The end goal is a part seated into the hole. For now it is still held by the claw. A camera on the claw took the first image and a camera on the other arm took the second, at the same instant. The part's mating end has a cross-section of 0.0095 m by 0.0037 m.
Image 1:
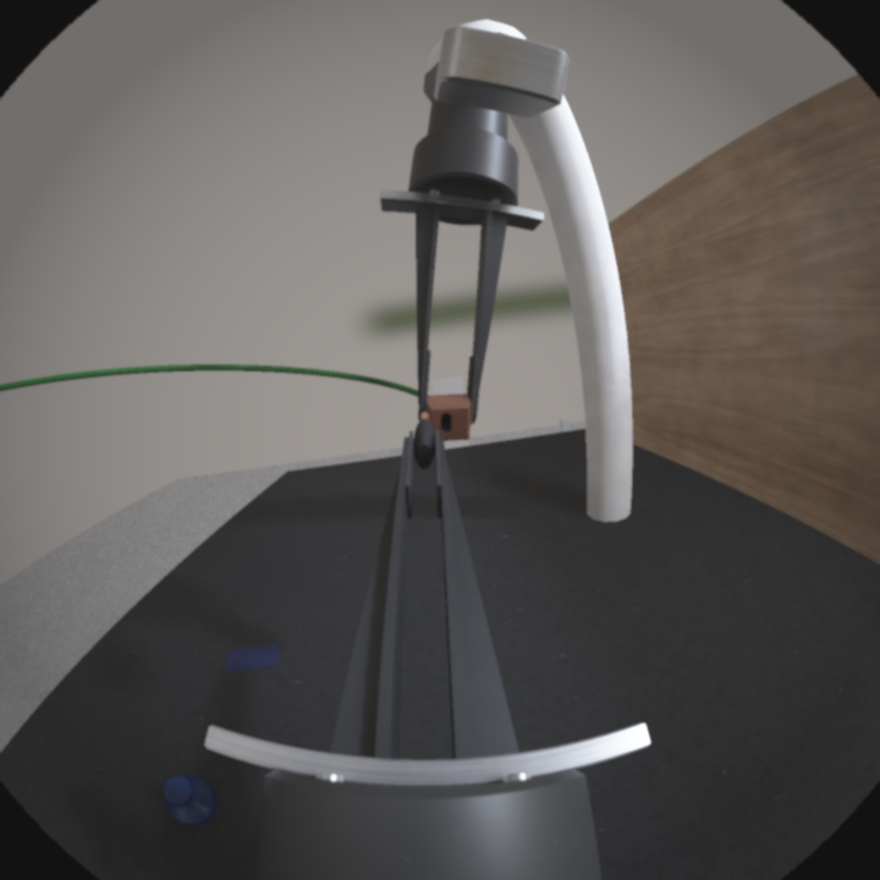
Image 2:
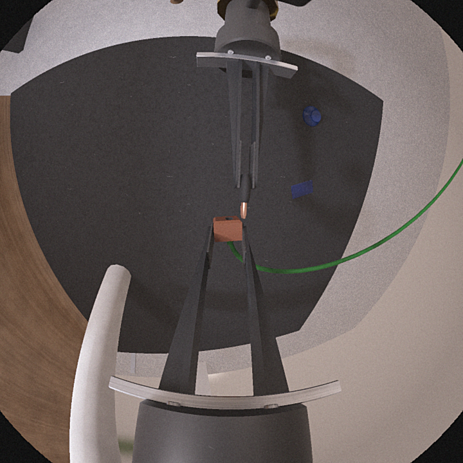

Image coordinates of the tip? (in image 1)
(424, 417)
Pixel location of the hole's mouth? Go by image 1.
(446, 423)
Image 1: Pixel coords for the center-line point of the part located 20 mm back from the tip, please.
(424, 439)
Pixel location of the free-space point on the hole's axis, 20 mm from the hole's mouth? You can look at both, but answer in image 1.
(452, 441)
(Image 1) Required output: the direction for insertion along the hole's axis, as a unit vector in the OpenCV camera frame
[-0.11, -0.46, 0.88]
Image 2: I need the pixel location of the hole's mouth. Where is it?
(229, 218)
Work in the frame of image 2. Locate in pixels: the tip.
(243, 218)
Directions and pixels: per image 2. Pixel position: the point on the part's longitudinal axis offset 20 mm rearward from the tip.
(244, 192)
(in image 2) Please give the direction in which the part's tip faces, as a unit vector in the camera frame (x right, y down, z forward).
[-0.04, 0.98, 0.18]
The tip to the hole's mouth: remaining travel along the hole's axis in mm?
0.5 mm
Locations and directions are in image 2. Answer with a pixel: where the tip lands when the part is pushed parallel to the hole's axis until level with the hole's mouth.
(243, 218)
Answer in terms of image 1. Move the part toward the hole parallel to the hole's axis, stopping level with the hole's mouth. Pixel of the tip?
(424, 417)
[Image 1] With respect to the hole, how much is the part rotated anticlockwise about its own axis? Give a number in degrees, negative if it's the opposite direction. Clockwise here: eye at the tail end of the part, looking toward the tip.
-1
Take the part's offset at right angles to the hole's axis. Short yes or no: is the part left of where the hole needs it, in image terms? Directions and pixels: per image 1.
Yes
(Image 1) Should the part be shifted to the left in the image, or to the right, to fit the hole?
It should be shifted to the right.
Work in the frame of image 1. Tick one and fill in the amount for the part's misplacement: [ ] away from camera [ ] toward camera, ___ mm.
Toward camera, 6.2 mm
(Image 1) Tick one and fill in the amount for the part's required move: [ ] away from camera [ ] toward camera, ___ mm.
Away from camera, 6.2 mm
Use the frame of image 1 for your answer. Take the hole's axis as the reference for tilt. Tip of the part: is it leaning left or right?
Right.
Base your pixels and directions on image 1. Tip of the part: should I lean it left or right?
Left.
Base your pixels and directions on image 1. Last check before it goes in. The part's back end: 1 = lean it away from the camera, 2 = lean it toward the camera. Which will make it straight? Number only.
2
